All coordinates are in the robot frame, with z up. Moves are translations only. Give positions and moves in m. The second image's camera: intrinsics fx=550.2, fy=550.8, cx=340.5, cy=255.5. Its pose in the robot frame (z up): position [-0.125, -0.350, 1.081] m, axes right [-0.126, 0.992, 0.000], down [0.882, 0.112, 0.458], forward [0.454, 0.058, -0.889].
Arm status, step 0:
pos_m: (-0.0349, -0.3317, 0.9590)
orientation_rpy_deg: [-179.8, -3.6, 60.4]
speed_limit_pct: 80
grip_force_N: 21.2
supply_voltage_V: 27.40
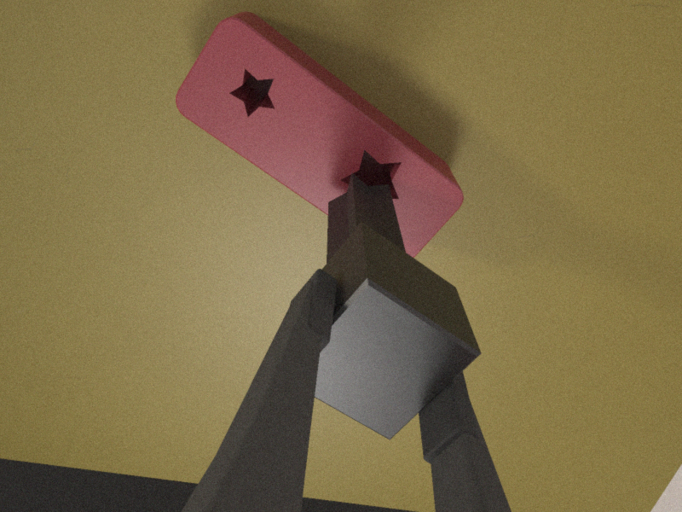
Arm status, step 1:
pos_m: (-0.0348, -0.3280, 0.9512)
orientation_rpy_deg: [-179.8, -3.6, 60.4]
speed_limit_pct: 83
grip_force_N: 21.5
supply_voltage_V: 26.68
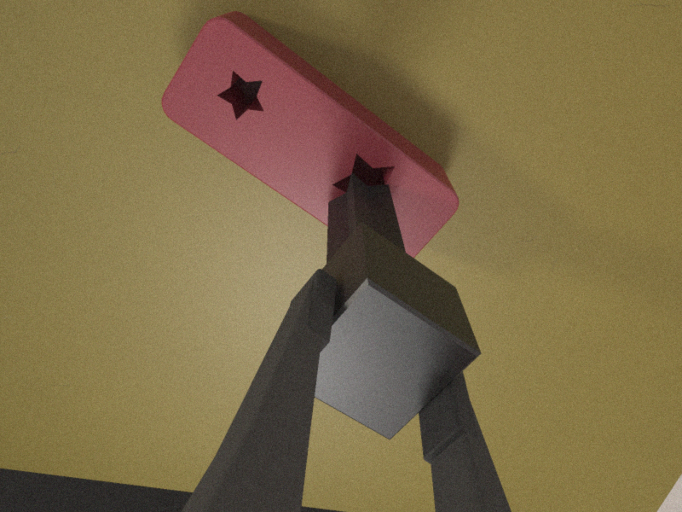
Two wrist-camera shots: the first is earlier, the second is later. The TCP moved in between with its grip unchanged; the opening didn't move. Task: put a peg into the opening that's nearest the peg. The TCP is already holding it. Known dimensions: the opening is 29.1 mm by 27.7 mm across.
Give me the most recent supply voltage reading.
26.68 V

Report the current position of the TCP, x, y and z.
(-0.0348, -0.3280, 0.9512)
